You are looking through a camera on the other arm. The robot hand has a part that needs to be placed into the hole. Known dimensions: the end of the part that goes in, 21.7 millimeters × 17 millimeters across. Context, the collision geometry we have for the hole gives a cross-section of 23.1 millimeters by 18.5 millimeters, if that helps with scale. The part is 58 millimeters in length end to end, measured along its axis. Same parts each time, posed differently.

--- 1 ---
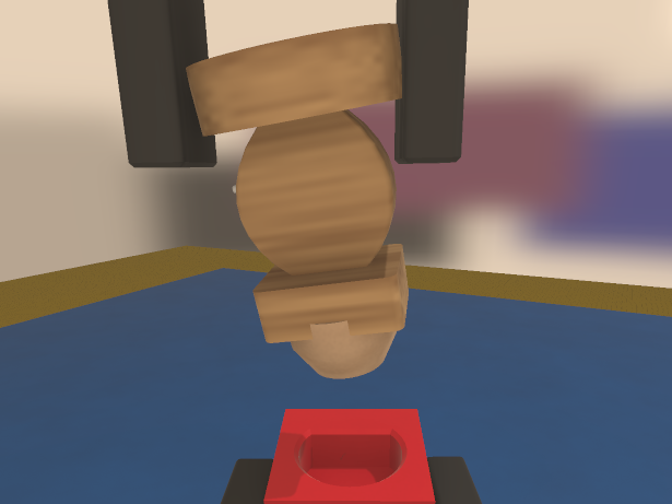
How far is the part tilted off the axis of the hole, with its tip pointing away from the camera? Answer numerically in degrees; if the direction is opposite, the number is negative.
0

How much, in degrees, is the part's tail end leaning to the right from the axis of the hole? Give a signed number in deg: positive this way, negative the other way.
-9

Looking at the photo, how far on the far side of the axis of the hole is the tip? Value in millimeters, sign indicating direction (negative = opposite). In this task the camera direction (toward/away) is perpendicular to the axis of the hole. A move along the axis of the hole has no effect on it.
0.1

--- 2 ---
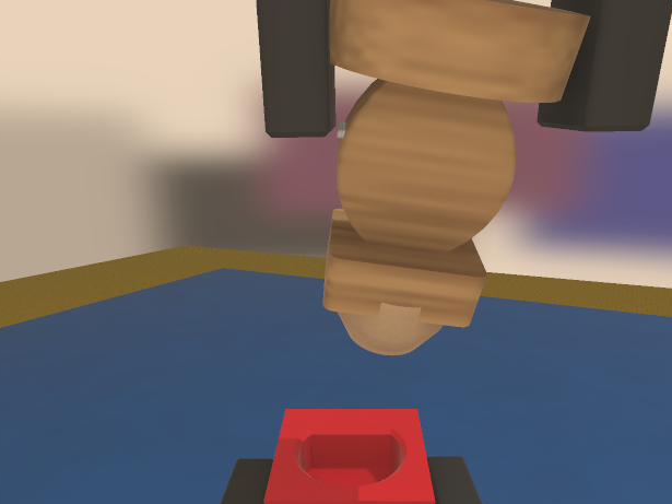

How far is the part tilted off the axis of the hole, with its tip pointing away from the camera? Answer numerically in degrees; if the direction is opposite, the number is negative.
12

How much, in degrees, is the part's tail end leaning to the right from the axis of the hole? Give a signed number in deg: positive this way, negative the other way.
10

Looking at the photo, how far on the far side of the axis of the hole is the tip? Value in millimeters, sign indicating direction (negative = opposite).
-0.2

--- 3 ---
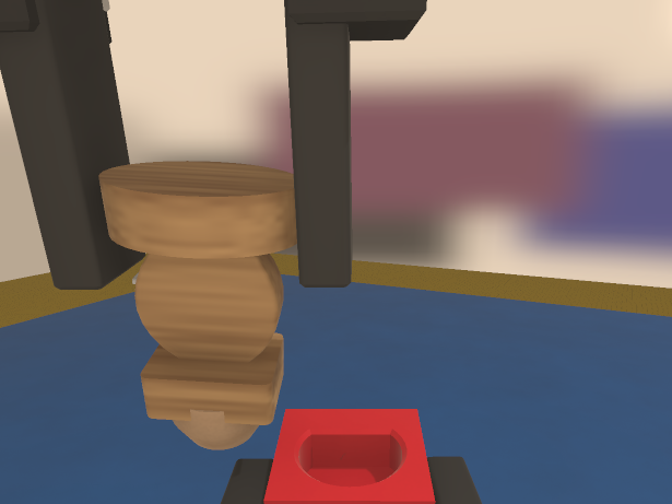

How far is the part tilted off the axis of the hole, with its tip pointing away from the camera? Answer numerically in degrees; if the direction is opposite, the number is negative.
7

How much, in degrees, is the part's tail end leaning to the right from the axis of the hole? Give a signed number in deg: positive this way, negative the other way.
3

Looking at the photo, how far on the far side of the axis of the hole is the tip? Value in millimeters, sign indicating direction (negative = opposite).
10.4

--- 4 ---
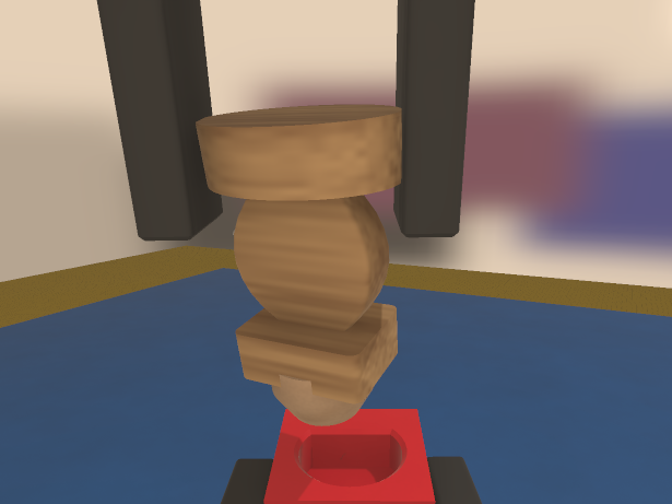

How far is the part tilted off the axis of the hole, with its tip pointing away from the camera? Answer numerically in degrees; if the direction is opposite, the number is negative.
5

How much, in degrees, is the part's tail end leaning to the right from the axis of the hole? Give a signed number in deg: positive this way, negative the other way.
-3

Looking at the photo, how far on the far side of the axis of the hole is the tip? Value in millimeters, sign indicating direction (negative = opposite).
0.1

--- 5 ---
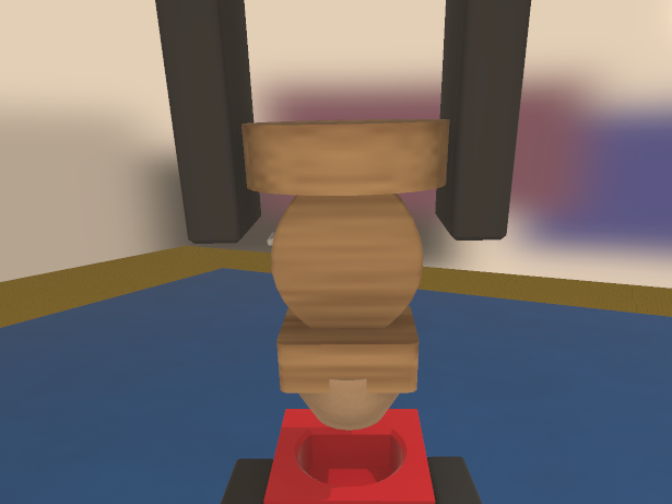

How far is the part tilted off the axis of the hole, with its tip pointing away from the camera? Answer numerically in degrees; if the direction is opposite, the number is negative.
0

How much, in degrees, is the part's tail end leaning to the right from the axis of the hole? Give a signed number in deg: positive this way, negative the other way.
0

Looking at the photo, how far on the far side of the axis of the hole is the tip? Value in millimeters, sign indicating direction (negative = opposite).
0.0

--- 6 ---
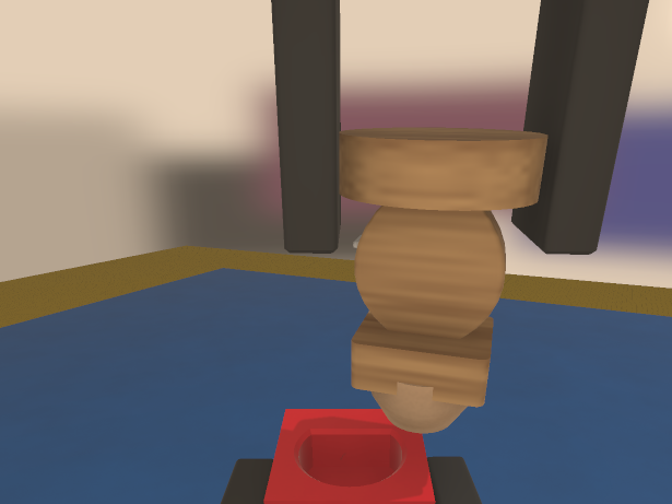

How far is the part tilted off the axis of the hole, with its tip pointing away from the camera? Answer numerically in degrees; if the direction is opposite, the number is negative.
2

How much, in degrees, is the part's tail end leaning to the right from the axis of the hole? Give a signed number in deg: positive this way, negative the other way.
1

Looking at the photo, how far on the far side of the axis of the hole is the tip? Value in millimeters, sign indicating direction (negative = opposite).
3.1

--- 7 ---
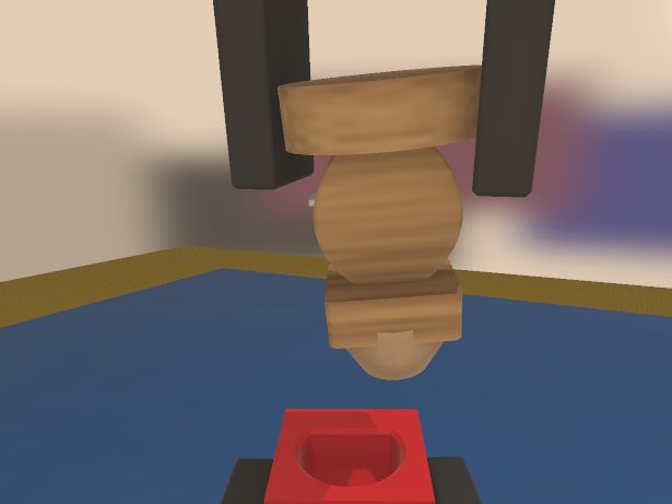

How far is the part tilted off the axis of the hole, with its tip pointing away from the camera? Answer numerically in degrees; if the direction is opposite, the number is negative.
5

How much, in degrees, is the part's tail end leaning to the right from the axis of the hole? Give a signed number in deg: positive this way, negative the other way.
-4

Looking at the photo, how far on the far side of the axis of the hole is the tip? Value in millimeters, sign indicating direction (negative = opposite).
8.6

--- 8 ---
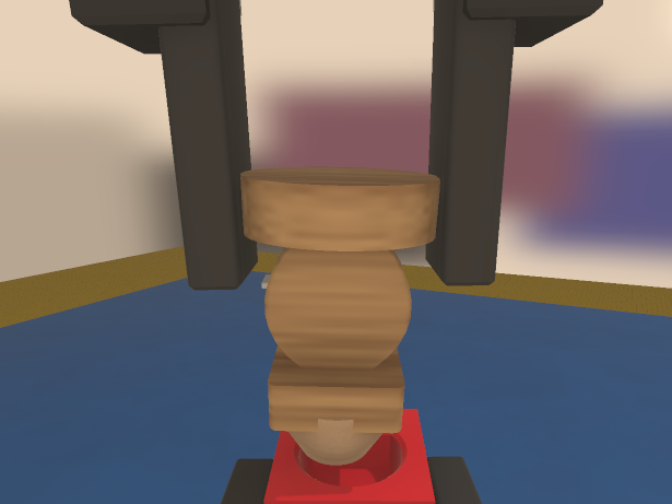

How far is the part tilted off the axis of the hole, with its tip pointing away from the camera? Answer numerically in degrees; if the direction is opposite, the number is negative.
0

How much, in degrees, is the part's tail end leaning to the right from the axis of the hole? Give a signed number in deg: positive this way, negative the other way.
2

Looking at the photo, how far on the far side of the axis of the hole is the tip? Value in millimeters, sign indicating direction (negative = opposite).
0.3
